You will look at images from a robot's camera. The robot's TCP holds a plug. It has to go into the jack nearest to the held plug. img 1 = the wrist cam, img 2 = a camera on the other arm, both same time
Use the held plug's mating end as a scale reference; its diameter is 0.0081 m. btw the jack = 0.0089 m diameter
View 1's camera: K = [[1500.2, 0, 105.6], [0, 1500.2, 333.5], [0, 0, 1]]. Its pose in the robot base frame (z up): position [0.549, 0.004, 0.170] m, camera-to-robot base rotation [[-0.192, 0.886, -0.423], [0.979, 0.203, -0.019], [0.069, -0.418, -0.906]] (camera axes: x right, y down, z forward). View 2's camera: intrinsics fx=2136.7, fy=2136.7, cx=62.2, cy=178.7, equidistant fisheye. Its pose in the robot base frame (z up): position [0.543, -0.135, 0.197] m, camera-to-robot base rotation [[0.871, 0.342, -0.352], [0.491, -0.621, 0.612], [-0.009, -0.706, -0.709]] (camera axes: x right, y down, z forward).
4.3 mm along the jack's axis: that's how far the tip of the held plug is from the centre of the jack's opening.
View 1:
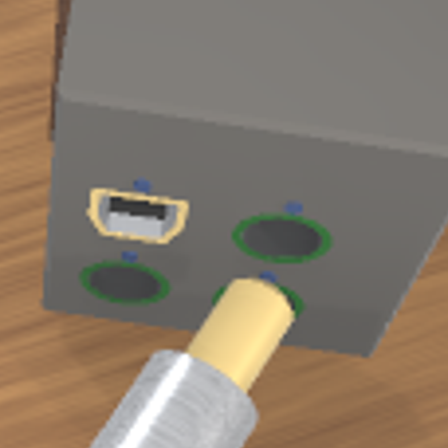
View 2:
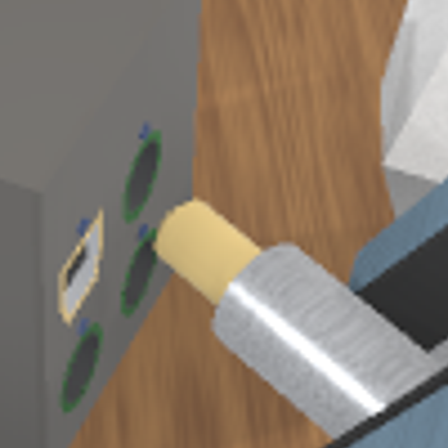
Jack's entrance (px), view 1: (282, 238)
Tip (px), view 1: (266, 294)
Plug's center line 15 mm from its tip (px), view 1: (199, 397)
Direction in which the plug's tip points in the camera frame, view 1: [0.53, -0.75, 0.38]
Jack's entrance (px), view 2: (142, 176)
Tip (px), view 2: (174, 223)
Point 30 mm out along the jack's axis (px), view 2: (391, 258)
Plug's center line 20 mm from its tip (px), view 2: (295, 324)
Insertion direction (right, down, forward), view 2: [-0.90, -0.30, 0.31]
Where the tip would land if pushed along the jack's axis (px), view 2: (140, 212)
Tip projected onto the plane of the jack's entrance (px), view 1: (270, 260)
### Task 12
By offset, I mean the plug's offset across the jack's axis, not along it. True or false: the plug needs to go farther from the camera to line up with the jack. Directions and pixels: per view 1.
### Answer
False
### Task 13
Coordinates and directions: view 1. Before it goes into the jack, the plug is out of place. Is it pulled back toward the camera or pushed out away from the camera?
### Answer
Pushed out
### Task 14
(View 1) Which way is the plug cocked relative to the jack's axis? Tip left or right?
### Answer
Right
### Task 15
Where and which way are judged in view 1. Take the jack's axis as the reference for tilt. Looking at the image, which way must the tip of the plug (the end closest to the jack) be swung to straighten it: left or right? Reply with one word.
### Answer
left
